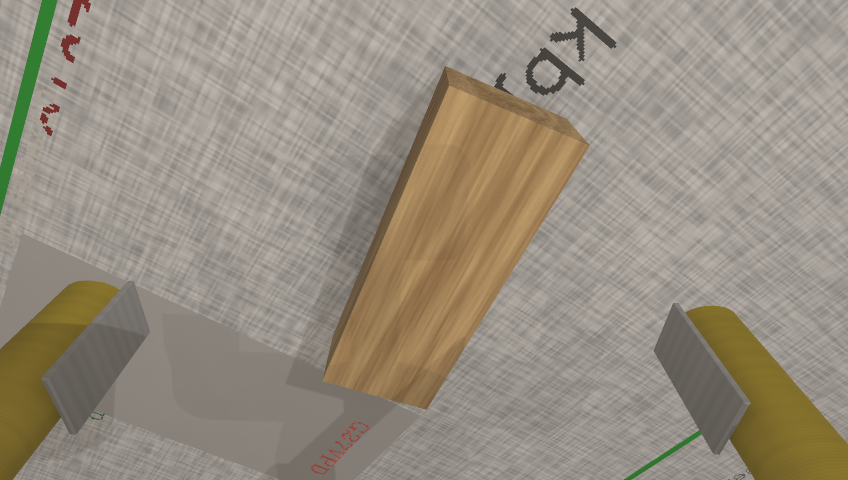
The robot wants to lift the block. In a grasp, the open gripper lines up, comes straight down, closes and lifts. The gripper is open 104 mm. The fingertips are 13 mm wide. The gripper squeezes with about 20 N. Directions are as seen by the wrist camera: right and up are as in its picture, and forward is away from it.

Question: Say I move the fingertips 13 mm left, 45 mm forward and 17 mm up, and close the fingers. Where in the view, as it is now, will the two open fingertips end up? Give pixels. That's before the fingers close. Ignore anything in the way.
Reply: [187, 226] and [541, 241]

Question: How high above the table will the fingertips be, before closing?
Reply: 14 mm

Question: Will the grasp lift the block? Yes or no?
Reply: Yes
